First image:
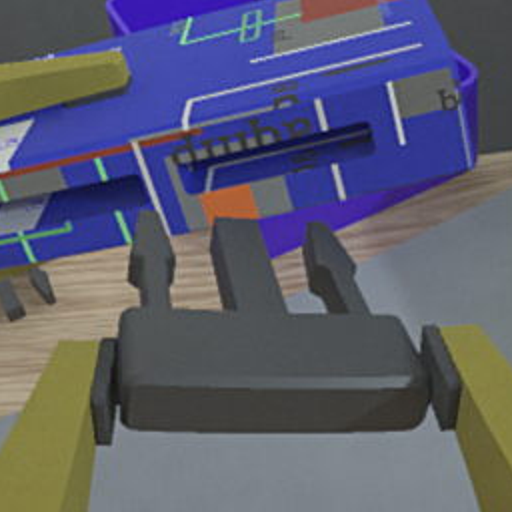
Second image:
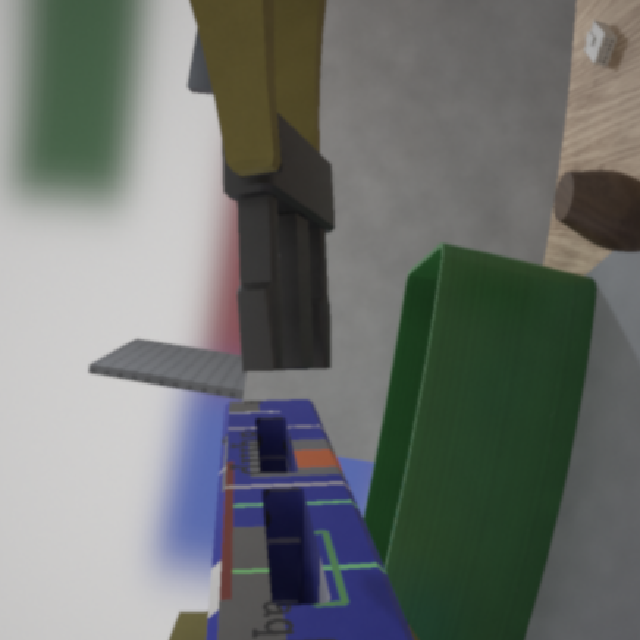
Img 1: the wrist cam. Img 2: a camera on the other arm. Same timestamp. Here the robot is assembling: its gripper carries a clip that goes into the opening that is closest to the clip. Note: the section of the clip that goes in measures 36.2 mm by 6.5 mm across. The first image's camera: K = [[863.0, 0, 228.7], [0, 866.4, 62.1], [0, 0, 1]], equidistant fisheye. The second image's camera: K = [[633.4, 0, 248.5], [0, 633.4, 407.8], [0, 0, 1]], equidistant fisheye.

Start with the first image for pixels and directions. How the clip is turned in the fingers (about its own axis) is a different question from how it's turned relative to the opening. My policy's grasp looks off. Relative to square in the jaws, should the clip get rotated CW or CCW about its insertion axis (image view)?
CCW
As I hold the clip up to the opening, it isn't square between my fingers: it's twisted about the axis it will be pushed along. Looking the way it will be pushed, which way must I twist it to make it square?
Counterclockwise
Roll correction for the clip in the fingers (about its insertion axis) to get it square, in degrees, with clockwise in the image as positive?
-9°
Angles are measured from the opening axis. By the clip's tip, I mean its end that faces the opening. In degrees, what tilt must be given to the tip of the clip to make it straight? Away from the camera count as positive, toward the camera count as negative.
-4°
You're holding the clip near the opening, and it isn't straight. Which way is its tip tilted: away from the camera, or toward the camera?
away
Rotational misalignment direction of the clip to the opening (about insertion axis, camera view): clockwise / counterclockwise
clockwise
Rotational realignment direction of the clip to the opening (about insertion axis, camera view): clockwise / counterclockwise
counterclockwise
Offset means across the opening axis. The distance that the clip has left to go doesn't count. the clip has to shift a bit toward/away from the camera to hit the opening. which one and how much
toward, 5.6 mm
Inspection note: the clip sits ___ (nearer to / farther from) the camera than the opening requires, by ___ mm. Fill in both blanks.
Farther from, 5.6 mm
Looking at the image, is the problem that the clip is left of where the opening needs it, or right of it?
It's left of it.
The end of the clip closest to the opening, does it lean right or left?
It leans left.
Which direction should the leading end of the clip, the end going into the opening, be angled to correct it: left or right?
right
